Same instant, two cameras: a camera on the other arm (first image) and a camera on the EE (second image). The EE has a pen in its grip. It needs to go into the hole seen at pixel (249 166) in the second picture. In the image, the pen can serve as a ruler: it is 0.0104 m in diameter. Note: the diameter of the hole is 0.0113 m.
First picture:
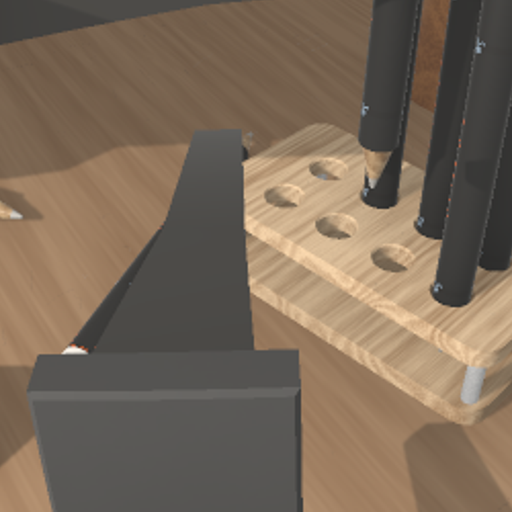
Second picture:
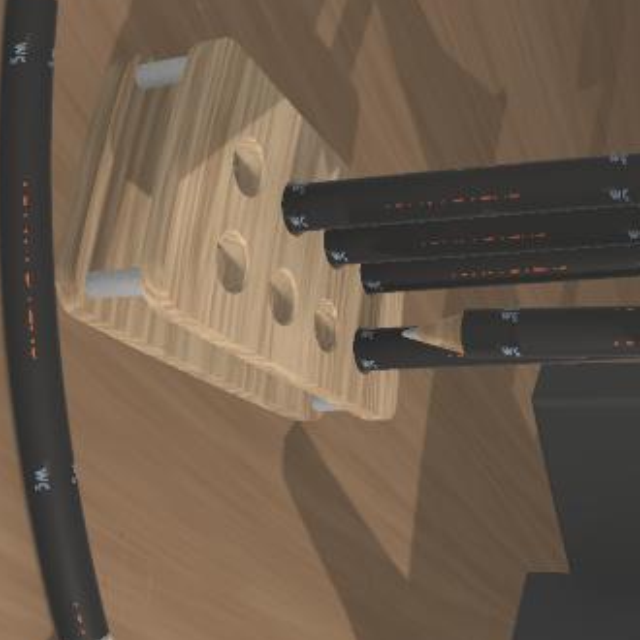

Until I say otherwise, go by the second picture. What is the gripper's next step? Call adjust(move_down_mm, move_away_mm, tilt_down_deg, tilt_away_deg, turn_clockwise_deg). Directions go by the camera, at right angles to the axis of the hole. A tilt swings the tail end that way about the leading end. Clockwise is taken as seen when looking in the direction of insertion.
adjust(-36.6, -21.3, -2, -1, 0)
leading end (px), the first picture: (372, 187)
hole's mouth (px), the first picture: (328, 168)
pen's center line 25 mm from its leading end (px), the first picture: (382, 107)
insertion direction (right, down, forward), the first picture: [-0.05, 0.80, 0.60]
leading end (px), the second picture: (403, 333)
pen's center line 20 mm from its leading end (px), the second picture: (490, 333)
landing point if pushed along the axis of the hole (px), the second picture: (311, 337)
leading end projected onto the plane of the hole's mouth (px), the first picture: (364, 255)
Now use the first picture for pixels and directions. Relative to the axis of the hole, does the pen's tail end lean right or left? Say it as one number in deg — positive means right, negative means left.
+0.5
